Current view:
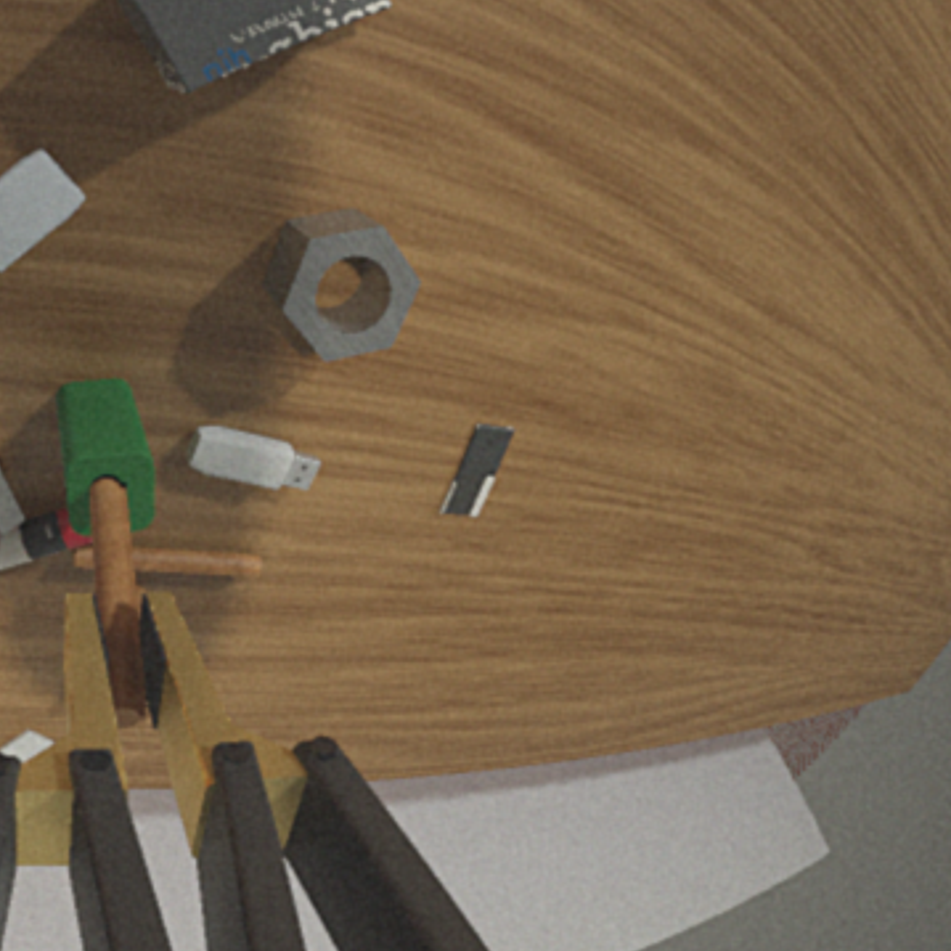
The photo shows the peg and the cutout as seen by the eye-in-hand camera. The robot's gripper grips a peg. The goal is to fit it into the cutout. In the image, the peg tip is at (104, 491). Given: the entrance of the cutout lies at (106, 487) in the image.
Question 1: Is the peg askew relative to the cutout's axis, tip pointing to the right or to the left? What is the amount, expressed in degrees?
Right, 4°
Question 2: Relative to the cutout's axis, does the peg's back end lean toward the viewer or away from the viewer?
Away
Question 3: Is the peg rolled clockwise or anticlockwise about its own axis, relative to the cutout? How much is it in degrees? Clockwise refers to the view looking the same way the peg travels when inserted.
Clockwise, 6°
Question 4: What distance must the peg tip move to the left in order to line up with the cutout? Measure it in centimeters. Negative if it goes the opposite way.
-0.1
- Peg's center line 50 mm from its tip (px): (115, 638)
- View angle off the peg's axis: 41°
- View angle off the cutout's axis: 36°
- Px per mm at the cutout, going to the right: 3.7
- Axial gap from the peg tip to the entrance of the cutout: 0.1 cm
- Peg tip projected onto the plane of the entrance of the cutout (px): (104, 490)
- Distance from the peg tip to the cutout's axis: 0.1 cm
